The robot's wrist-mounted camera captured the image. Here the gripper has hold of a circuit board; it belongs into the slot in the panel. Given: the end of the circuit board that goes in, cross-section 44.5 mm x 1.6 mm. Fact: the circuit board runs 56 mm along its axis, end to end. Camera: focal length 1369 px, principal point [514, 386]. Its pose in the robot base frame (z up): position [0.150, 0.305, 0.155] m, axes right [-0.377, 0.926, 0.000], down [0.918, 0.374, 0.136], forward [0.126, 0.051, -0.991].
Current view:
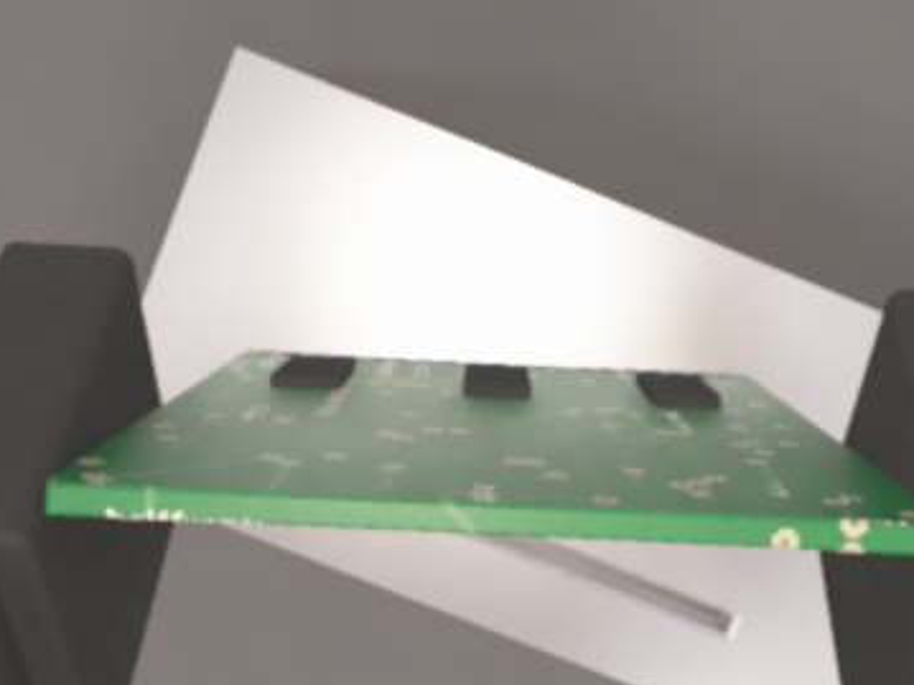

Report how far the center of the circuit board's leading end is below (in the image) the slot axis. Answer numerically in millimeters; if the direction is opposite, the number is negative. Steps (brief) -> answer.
Leading end at [497, 370], slot at [528, 546]
Gap along the axis ≈ 13.9 mm
Pushed straight in, it lands at [499, 352]
Its miss has a component of 193.8 px toward the top of the picture
Scale that way ≈ 9.81 px/mm
Offset = 193.8 / 9.81 = 19.8 mm
=> -19.8

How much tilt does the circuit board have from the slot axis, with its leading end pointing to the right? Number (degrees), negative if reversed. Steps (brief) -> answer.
Leading end at [497, 370]
50 mm back along its center line: [502, 493]
If it were straight, that would be at [485, 487]
The difference has a component of 17.1 px to the right
At about 18.84 px/mm, that's 17.1 / 18.84 = 0.9 mm
Its back end leans asin(0.9 / 50) = 1° that way, so its leading end points to the left
=> -1

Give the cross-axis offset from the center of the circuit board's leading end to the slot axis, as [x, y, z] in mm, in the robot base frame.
[17.2, 10.2, 0.0]

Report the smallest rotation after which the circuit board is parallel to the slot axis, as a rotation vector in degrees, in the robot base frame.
[1, 0, 0]

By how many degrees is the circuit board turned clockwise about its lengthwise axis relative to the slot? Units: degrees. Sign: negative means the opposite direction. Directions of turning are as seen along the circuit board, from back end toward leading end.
-19

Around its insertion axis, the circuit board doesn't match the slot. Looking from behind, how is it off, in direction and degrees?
Counter-clockwise by 19°

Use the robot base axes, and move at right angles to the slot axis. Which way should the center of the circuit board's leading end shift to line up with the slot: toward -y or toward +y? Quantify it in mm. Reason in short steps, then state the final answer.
Move to the right ≈ 2.9 mm, along [-0.38, 0.93, 0.00]
Move toward the bottom of the picture ≈ 19.7 mm, along [0.93, 0.38, 0.00]
y: 2.9 × 0.93 + 19.7 × 0.38 = 10.2 mm
=> +y, 10.2 mm

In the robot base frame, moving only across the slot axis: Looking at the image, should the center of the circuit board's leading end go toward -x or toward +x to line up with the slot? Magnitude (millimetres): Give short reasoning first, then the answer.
Move to the right ≈ 2.9 mm, along [-0.38, 0.93, 0.00]
Move toward the bottom of the picture ≈ 19.7 mm, along [0.93, 0.38, 0.00]
x: 2.9 × -0.38 + 19.7 × 0.93 = 17.2 mm
=> +x, 17.2 mm

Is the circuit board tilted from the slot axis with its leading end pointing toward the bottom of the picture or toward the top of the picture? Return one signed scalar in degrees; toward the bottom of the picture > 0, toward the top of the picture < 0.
0

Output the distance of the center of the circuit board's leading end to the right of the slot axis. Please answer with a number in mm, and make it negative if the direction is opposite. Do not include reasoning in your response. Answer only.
-2.9

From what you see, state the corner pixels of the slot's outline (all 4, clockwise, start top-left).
[325, 455], [735, 618], [727, 636], [318, 473]

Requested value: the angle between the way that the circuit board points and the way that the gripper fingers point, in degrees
37°

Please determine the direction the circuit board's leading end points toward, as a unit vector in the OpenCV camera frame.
[-0.02, -0.14, 0.99]

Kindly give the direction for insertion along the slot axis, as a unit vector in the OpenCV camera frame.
[0.00, -0.14, 0.99]
